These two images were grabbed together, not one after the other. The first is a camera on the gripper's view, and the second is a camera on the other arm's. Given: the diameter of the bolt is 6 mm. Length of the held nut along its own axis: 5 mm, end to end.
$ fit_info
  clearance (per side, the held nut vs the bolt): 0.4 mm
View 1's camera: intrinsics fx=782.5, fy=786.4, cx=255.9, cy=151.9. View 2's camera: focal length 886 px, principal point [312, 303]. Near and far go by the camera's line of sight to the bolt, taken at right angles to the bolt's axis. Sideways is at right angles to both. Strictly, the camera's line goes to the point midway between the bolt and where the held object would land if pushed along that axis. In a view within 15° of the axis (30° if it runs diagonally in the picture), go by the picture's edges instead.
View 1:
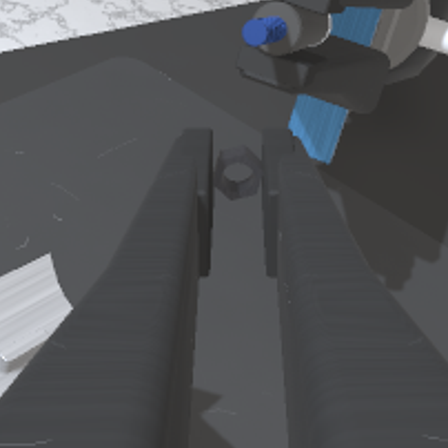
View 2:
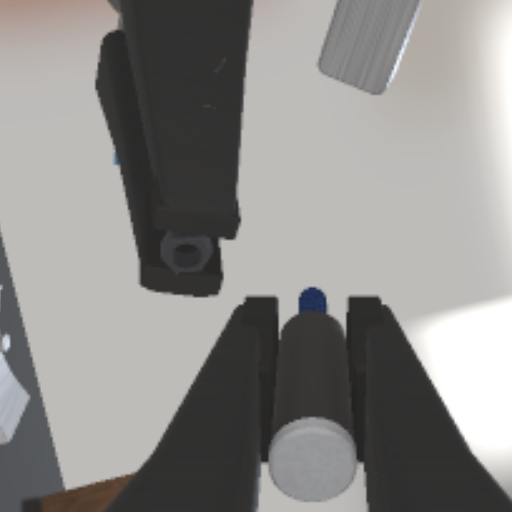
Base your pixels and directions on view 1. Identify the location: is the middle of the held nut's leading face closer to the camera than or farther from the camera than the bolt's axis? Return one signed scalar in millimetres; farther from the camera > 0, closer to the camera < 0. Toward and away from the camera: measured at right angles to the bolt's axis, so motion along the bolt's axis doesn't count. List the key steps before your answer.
View 1: leading end at [237, 167], bolt at [254, 32]
View 2: leading end at [186, 256], bolt at [312, 299]
Let g be the gap along the axis, d the offset away from view 1's camera, and s the offset downward in view 1
s ≈ 24.5 mm
In view 1 it looks 8.4 mm out along the axis: 0.26 g + 0.93 d - 0.26 s = 8.4
In view 2 it looks 9.4 mm out along the axis: 0.4 g - 0.67 d + 0.63 s = 9.4
Solving: g = 7.8 mm, d = 13.7 mm
Answer: 13.7
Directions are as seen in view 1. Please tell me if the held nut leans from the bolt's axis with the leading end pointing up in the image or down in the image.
up
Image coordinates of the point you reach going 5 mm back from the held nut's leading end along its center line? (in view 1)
[237, 177]
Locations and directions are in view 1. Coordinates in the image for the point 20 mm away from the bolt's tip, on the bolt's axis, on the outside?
[227, 37]
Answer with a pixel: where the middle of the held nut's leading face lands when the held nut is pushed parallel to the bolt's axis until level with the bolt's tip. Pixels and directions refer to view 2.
[181, 269]
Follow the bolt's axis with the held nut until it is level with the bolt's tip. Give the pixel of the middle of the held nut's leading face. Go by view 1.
[247, 159]
